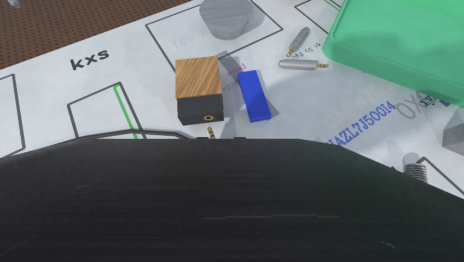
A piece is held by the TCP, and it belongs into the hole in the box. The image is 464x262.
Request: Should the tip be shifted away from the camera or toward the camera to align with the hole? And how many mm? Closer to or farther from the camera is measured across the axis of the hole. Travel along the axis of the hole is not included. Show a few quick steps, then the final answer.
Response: Tip at [209, 127], hole at [208, 117]
Gap along the axis ≈ 11.0 mm
Pushed straight in, it lands at [207, 115]
Its miss has a component of 2.2 px toward the camera
Scale that way ≈ 0.58 px/mm
Offset = 2.2 / 0.58 = 3.8 mm
Answer: Away, 3.8 mm

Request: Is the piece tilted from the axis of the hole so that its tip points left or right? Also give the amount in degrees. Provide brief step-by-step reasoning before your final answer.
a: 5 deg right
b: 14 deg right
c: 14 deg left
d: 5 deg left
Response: Tip at [209, 127]
10 mm back along its center line: [213, 138]
If it were straight, that would be at [210, 139]
The difference has a component of 3.3 px right
At about 1.3 px/mm, that's 3.3 / 1.3 = 2.5 mm
Its back end leans asin(2.5 / 10) = 14° that way, so its tip points left
Answer: c
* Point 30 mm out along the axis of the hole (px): [211, 151]
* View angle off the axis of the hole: 62 deg
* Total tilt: 15 deg
